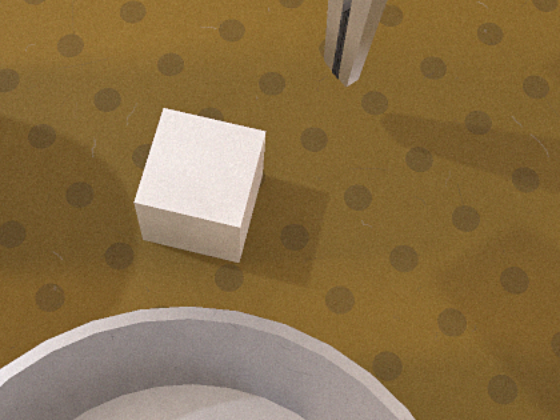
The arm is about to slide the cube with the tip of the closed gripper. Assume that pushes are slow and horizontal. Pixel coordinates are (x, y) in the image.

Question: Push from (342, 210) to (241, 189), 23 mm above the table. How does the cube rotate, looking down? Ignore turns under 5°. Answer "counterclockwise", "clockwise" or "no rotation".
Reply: no rotation
